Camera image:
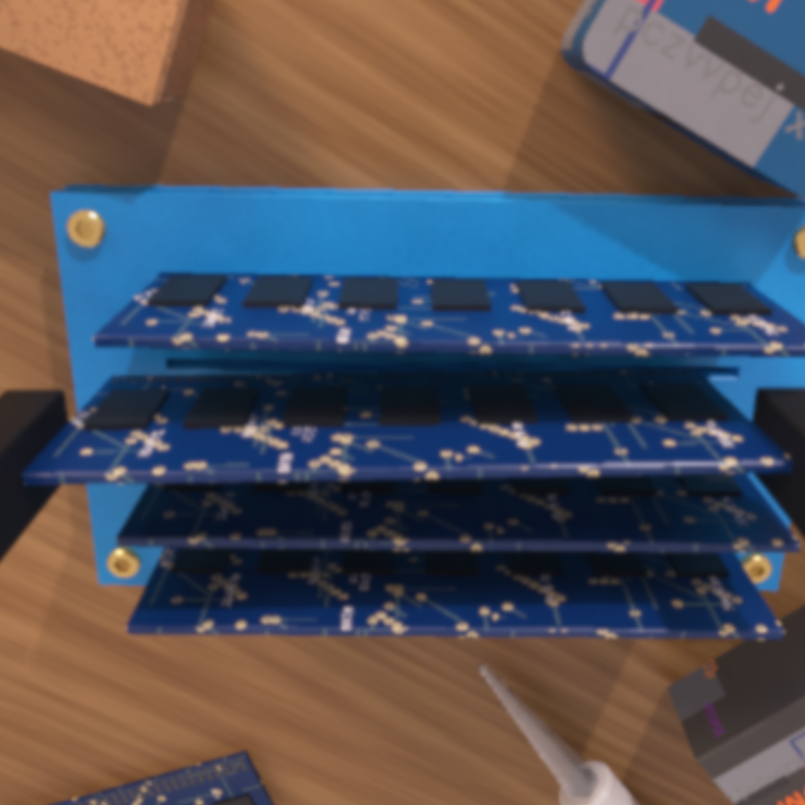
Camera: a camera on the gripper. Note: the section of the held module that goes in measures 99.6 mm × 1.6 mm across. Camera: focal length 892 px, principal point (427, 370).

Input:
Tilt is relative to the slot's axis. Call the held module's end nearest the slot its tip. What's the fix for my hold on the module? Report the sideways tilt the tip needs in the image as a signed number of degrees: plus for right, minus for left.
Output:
2°
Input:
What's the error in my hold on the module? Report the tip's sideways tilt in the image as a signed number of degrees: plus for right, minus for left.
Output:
-2°
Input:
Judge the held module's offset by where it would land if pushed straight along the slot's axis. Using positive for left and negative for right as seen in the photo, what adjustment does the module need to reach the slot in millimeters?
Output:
-8.0 mm
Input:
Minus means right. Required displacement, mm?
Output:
-8.0 mm
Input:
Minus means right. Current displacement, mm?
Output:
8.0 mm
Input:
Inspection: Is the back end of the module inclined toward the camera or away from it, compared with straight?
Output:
The back end is inclined 2° toward the camera.
